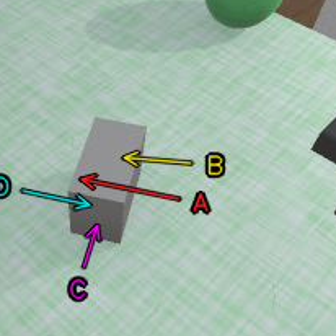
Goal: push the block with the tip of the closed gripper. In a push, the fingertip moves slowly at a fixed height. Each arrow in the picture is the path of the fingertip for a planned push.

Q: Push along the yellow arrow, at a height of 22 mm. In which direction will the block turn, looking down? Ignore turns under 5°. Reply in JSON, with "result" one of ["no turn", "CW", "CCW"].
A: {"result": "CCW"}

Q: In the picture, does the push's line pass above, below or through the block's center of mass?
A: Above it

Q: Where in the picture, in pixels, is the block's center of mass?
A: [107, 180]

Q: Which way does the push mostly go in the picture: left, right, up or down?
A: left

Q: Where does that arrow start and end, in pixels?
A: From [191, 163] to [124, 157]
